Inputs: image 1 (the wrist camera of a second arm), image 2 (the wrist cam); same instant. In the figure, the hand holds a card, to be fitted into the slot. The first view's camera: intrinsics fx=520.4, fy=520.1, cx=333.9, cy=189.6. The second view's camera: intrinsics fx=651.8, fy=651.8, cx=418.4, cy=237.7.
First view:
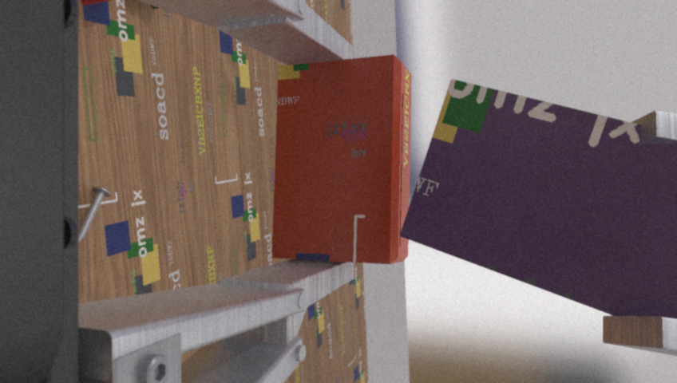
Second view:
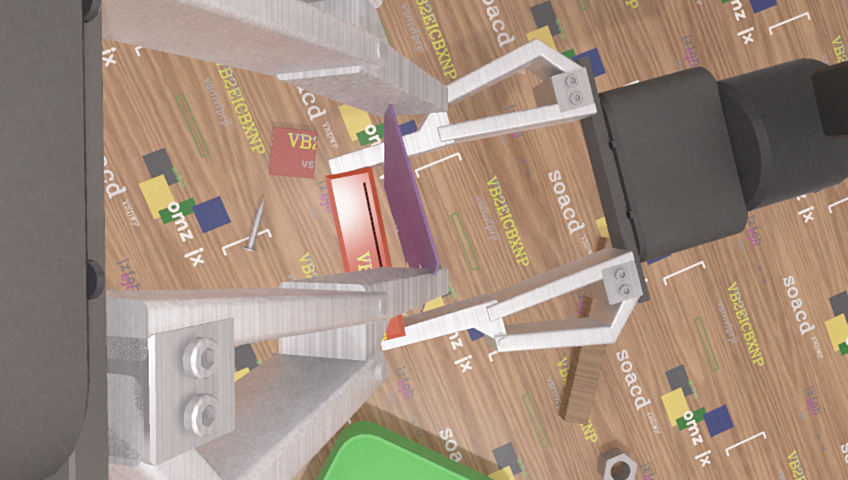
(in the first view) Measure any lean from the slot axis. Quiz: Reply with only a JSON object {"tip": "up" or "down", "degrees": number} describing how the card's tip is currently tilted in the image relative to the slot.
{"tip": "up", "degrees": 18}
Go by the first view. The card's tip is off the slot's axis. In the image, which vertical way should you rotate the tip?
Down
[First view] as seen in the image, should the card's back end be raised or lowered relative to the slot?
it should be raised.
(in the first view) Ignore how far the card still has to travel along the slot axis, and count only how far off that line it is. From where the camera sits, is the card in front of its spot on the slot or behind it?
in front
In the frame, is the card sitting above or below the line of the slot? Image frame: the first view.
Above
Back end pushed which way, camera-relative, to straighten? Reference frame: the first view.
Away from the camera.
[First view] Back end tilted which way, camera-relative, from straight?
Toward the camera.
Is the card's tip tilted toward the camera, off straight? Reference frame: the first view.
No.
